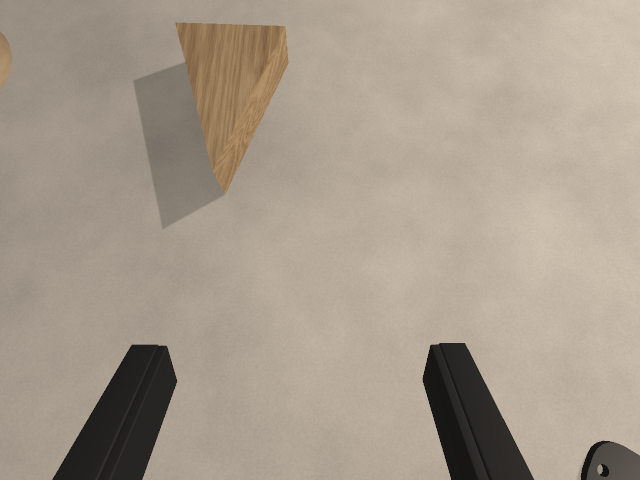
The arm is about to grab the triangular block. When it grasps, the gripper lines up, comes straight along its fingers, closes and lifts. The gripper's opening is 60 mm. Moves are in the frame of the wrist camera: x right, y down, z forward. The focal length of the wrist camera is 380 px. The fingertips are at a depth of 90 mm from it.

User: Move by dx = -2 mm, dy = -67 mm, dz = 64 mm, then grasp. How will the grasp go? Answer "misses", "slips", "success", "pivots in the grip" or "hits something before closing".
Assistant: hits something before closing

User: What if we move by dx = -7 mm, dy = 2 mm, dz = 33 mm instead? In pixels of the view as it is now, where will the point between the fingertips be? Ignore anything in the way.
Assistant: [284, 335]
